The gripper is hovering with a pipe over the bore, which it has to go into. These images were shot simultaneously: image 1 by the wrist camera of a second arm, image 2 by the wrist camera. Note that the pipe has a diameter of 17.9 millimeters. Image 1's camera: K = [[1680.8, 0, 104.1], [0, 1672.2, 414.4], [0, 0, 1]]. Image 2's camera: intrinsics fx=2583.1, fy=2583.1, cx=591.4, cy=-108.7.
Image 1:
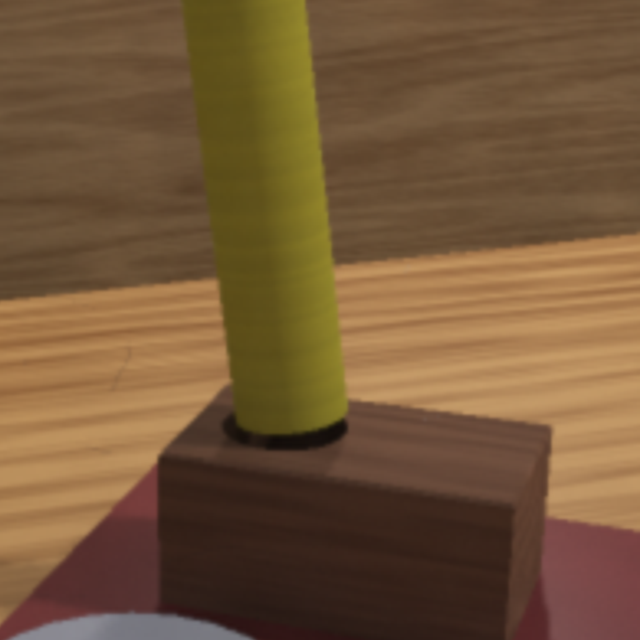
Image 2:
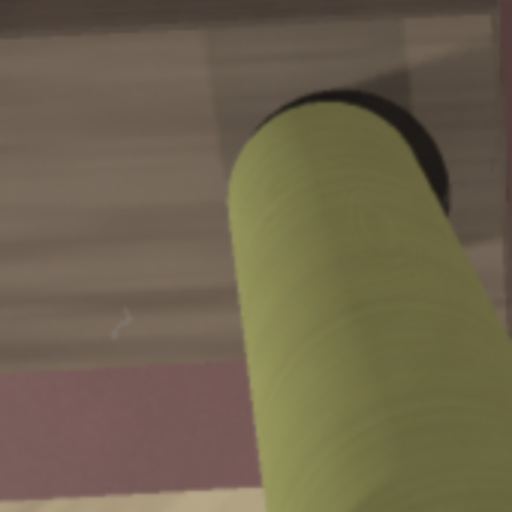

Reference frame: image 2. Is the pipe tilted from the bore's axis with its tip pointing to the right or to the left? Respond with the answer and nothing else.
Left

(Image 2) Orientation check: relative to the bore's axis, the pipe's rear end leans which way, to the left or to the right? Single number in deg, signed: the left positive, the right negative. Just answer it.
-7
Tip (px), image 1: [291, 413]
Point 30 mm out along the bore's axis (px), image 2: [318, 274]
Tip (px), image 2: [325, 198]
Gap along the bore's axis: 3 mm
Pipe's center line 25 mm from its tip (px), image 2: [344, 258]
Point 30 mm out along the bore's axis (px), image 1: [287, 247]
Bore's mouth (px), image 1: [284, 425]
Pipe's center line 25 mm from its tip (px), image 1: [274, 263]
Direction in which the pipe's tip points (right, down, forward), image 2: [-0.16, -0.08, 0.98]
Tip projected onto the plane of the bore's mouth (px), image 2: [327, 192]
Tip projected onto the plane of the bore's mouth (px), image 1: [291, 427]
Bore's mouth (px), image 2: [341, 196]

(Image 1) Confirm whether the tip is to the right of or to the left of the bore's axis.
Right

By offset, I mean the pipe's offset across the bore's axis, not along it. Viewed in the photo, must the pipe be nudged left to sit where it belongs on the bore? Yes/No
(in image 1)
Yes

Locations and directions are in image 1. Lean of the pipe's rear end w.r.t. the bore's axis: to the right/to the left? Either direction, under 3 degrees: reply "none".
Left

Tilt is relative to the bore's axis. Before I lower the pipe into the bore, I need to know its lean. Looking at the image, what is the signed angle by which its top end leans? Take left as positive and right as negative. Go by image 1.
7°
